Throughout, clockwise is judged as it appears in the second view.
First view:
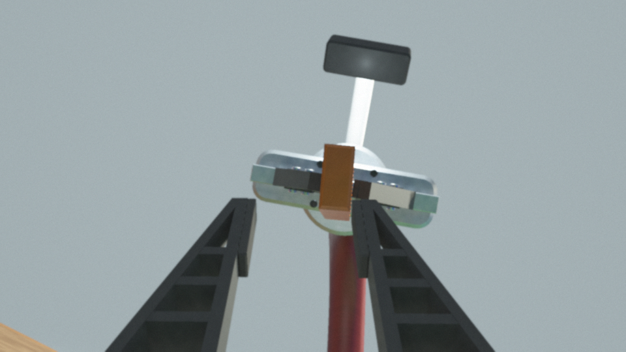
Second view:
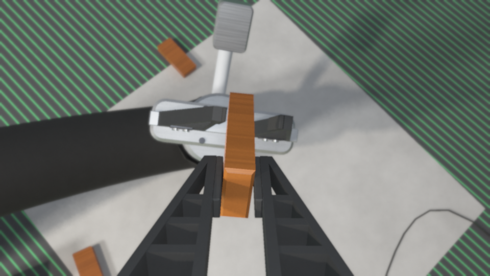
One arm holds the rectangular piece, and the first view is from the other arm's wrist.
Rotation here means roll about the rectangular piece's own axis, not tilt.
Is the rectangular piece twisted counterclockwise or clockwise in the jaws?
Clockwise
